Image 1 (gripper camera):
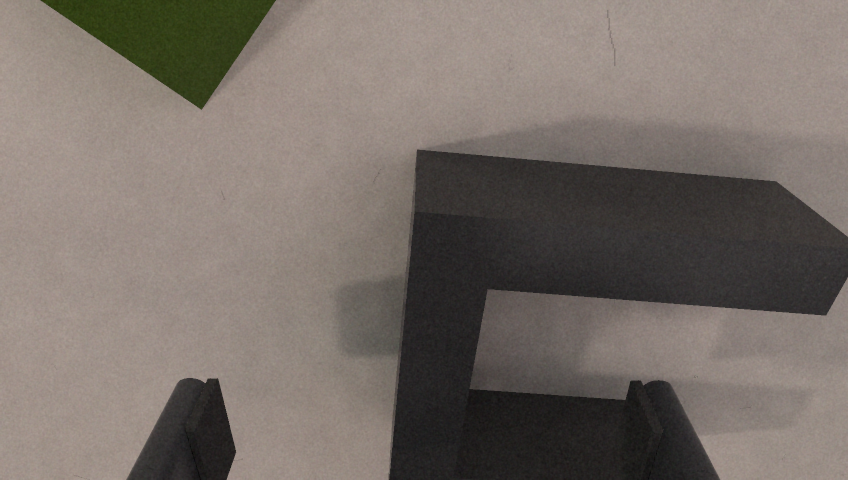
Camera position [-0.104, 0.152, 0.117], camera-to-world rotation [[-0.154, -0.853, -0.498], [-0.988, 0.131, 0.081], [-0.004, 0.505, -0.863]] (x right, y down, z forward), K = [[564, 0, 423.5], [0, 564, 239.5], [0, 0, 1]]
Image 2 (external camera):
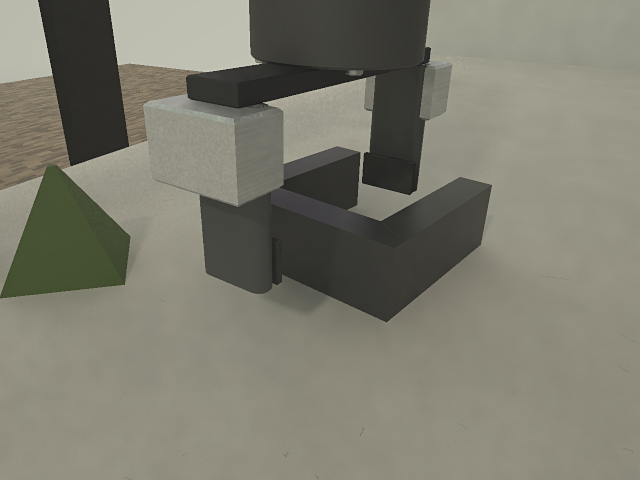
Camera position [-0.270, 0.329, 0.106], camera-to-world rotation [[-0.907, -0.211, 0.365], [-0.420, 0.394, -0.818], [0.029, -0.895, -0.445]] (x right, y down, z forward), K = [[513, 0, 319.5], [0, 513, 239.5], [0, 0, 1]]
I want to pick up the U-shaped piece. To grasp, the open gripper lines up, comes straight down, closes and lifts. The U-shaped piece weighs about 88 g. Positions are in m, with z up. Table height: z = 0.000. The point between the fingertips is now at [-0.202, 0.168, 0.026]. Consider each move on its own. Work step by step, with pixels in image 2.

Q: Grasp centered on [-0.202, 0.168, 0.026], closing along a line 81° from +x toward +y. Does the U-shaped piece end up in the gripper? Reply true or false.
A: Open fingertips: [251, 270] and [385, 189]
Their height above the table: 0.026 m
Way in: clear.
The fingers overlap it by 0.003 m from their tips.
Width at the pads: 0.016 m
Once gripped, the pads press on it head-on.
Weight: about 88 g
Center of mass: [345, 222], 0.027 m horizontally from the middle of where it's gripped
The pads can hold that.
Answer: true

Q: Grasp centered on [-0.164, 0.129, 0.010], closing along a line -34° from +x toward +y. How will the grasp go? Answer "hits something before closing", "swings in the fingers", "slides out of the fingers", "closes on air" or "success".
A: Open fingertips: [250, 180] and [340, 246]
Their height above the table: 0.010 m
Way in: a finger hits the U-shaped piece at [333, 205].
Answer: hits something before closing

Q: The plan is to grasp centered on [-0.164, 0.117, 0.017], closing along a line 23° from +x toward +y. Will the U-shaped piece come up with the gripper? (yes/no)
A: Open fingertips: [211, 184] and [392, 191]
Their height above the table: 0.017 m
Way in: clear.
The fingers overlap it by 0.013 m from their tips.
Width at the pads: 0.033 m
Once gripped, the pads press on it head-on.
Weight: about 88 g
Center of mass: [345, 222], 0.039 m horizontally from the middle of where it's gripped
The pads can hold that.
Answer: yes

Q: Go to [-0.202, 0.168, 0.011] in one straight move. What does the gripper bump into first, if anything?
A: Path of the gripper's tip: [330, 223] to [328, 258]
Height above the table: 0.026 m to 0.011 m
Nothing is in the way.
Answer: Nothing

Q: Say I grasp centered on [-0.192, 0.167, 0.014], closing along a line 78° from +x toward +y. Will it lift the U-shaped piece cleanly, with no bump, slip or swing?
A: Open fingertips: [225, 292] and [368, 211]
Their height above the table: 0.014 m
Way in: clear.
The fingers overlap it by 0.015 m from their tips.
Width at the pads: 0.015 m
Once gripped, the pads press on it head-on.
Weight: about 88 g
Center of mass: [345, 222], 0.024 m horizontally from the middle of where it's gripped
The pads can hold that.
Answer: Yes.
